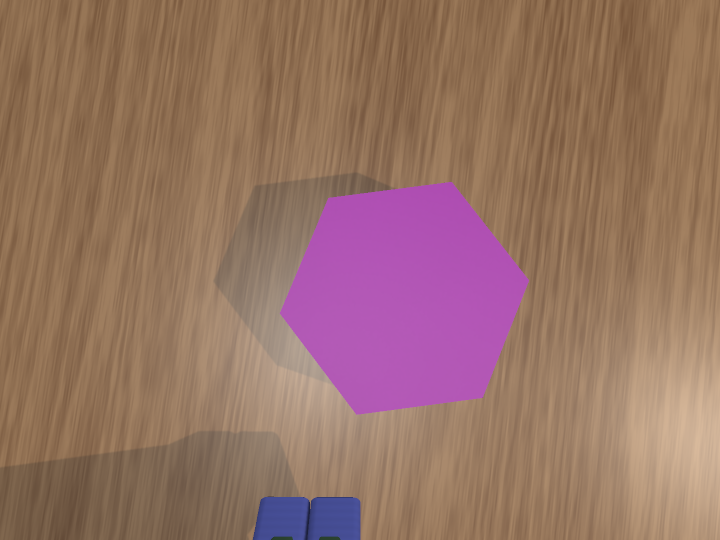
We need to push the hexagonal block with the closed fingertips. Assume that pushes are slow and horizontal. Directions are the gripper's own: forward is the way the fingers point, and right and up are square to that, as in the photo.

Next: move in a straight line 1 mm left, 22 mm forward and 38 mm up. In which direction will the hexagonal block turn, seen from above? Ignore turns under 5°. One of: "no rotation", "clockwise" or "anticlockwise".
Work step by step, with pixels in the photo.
The push goes from [311, 525] to [307, 324].
In the photo, it goes mostly up.
The center of mass is at [399, 297].
The push's line passes left of the center of mass.
Pushing up, left of the center of mass, turns it clockwise.
Answer: clockwise
